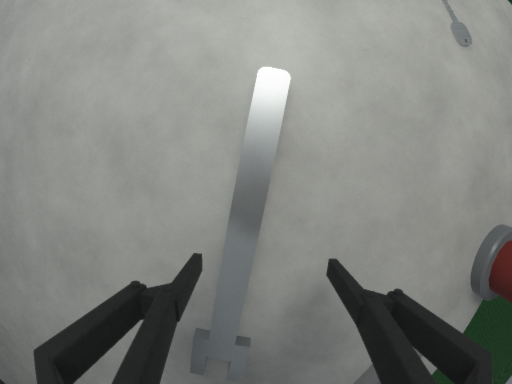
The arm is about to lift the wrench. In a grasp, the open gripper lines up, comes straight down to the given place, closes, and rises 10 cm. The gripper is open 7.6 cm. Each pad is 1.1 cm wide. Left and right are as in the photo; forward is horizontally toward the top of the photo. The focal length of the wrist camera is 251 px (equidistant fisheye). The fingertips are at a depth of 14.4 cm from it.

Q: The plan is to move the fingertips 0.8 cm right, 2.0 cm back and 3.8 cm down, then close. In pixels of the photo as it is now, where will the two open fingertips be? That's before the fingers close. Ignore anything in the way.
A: [224, 266] and [322, 269]

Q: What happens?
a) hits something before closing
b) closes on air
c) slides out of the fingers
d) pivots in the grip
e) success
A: a
